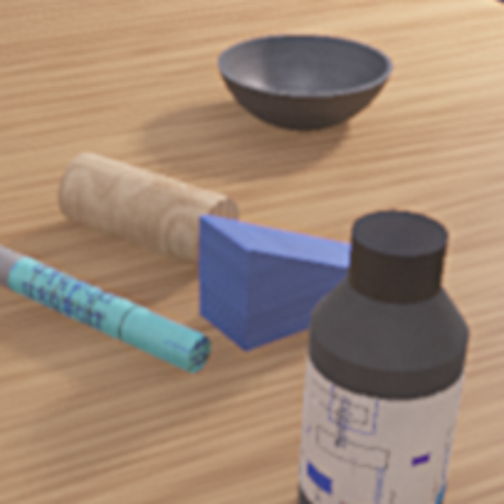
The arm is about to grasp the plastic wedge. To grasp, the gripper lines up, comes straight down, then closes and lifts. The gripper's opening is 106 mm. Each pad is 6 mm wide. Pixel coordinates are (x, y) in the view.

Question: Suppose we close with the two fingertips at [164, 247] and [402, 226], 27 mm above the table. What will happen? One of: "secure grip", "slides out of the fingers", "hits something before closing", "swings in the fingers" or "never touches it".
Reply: slides out of the fingers
